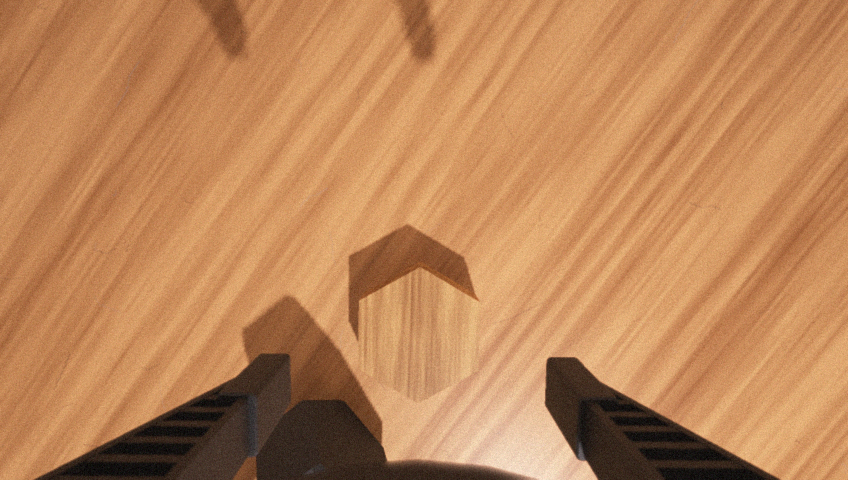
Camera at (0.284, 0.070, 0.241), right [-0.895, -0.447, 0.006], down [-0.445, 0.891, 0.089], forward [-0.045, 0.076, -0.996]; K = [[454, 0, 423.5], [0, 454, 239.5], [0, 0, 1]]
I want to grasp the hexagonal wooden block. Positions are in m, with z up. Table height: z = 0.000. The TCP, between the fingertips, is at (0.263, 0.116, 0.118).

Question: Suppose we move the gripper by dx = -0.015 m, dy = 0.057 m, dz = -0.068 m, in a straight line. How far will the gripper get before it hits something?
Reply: About 0.080 m

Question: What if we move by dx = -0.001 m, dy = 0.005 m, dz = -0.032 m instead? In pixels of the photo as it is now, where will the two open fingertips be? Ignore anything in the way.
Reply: (312, 357) and (514, 359)

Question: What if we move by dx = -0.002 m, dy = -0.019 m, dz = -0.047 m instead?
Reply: (354, 288) and (540, 290)
